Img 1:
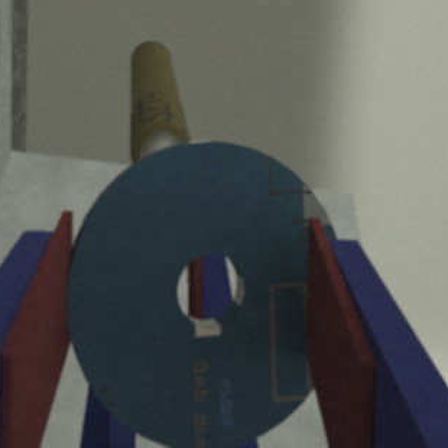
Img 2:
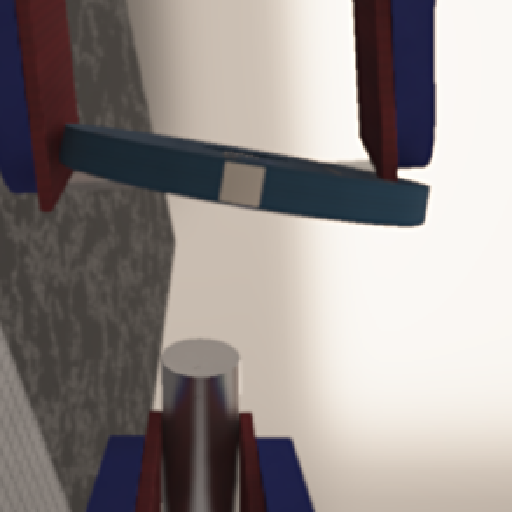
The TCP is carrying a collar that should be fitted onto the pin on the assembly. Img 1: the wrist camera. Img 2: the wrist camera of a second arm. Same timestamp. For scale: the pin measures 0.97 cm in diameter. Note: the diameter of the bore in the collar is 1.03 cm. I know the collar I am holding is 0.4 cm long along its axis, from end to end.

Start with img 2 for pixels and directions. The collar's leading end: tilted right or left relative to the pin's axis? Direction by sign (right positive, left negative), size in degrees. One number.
-9
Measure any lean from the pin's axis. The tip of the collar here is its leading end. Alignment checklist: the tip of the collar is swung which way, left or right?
left
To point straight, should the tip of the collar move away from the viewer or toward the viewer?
away
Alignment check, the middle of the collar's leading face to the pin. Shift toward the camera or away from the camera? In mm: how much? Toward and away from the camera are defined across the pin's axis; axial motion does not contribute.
Away, 1 mm
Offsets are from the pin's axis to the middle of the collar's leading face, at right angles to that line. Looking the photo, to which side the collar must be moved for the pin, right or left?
Left
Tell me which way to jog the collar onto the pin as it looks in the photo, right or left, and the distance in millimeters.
Left, 5 millimeters
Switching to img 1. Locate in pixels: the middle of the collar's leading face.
[204, 283]
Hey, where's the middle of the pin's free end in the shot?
[168, 220]
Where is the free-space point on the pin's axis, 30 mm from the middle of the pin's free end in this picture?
[178, 303]
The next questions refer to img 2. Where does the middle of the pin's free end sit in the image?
[200, 356]
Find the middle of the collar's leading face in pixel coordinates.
[239, 190]
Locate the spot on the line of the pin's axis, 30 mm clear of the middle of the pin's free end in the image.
[200, 120]
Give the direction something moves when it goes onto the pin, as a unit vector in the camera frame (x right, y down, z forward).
[0.00, 0.98, 0.19]
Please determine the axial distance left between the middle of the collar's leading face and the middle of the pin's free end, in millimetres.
22 mm
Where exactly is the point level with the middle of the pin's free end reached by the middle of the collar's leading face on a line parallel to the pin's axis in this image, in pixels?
[237, 362]
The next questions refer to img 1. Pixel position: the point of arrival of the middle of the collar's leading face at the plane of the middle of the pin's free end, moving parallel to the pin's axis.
[193, 226]
